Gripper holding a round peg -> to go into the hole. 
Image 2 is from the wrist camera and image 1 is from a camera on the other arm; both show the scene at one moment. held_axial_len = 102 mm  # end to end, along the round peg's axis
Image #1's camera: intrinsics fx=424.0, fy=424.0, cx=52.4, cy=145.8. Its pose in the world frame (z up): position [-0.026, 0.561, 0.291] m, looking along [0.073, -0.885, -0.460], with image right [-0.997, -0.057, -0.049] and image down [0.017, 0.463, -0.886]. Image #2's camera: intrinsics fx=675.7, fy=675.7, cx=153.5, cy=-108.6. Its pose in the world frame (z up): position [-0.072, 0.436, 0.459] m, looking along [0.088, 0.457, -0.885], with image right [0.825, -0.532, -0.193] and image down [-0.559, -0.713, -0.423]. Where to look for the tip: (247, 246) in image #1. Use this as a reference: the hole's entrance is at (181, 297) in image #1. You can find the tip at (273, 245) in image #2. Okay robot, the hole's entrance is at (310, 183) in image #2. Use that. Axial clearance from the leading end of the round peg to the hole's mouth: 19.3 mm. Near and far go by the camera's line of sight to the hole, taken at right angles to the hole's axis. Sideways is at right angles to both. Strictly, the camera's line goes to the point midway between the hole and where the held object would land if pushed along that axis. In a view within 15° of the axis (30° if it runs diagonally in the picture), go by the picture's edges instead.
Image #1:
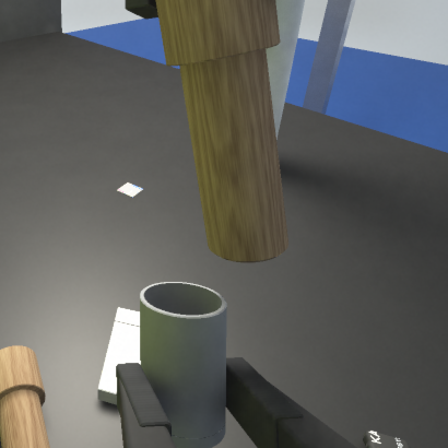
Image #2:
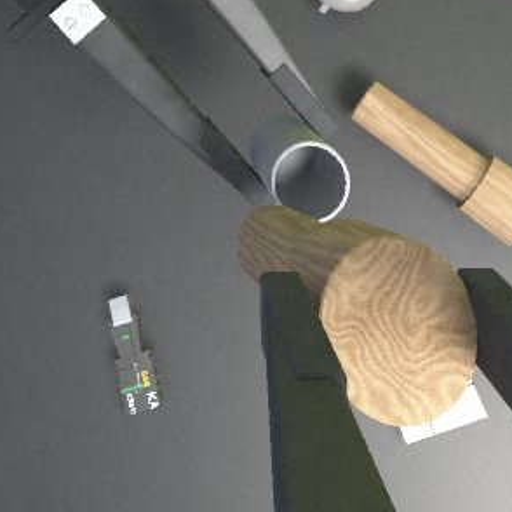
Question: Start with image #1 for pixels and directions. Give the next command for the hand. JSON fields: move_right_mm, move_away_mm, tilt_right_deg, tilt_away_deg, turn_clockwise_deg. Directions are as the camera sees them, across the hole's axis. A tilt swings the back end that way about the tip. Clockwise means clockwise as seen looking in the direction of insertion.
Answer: {"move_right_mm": -23.0, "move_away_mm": -9.2, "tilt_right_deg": 8, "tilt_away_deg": 10, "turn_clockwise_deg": 0}
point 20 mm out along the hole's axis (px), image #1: (181, 246)
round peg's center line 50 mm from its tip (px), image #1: (229, 117)
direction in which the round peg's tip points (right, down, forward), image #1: [0.21, 0.96, 0.19]
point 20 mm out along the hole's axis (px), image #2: (324, 200)
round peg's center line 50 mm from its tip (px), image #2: (320, 276)
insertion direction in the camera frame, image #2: [-0.03, 0.11, 0.99]
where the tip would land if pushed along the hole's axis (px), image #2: (262, 225)
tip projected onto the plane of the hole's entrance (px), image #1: (246, 295)
